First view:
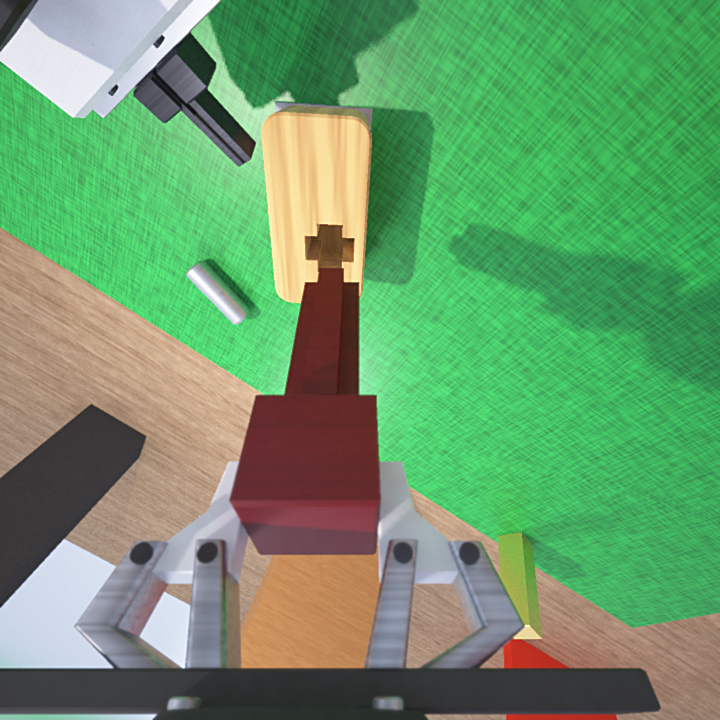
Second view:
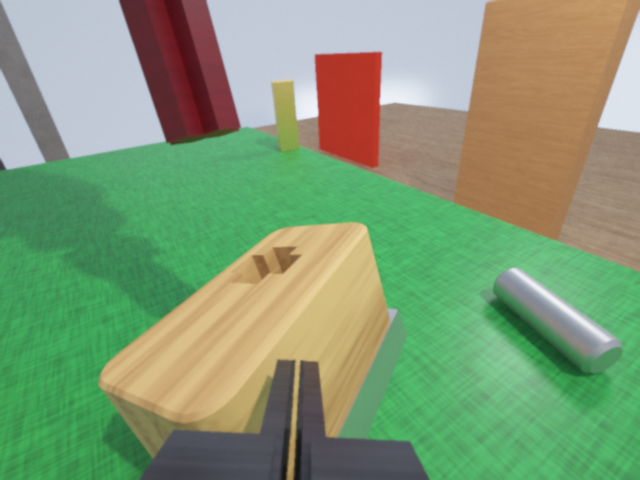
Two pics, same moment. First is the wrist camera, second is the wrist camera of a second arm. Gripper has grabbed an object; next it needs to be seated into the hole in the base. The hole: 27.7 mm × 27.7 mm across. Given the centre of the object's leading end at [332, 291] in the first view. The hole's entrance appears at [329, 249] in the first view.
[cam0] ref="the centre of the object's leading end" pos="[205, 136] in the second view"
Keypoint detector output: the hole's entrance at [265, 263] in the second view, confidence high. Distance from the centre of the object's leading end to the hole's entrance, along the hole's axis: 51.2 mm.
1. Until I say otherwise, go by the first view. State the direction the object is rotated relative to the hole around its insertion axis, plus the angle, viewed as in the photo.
counterclockwise, 3°

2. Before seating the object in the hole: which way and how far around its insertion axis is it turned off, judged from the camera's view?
counterclockwise 3°

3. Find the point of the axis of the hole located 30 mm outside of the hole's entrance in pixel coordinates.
[325, 271]

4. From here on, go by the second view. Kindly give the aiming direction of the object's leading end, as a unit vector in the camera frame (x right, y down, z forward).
[0.22, 0.94, 0.26]

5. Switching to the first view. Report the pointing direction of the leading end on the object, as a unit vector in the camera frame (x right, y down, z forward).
[0.00, -0.71, 0.71]

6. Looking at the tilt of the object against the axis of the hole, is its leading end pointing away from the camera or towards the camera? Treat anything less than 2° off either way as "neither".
Towards

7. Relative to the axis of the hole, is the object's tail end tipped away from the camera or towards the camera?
Away

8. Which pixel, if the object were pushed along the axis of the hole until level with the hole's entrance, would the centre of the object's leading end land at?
[337, 250]

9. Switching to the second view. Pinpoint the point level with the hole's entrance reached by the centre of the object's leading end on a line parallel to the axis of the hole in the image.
[257, 263]

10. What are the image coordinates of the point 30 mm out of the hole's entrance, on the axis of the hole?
[237, 192]

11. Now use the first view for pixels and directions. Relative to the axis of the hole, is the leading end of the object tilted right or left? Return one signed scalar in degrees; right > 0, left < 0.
-1

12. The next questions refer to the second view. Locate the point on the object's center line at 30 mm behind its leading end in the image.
[176, 41]

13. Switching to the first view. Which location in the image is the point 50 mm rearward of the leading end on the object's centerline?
[325, 372]

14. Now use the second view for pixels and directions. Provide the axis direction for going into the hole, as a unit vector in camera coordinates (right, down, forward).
[0.29, 0.88, 0.37]

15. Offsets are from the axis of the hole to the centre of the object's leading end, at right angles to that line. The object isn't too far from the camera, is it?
Yes, it is.

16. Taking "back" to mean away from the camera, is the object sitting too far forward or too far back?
too far back

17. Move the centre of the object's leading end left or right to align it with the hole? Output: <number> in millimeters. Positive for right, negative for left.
3.0

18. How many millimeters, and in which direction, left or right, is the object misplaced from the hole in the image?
3.0 mm, left

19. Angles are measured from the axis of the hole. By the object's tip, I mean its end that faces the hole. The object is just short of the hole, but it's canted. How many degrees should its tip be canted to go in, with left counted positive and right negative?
-6°

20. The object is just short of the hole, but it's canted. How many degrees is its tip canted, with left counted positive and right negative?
+6°
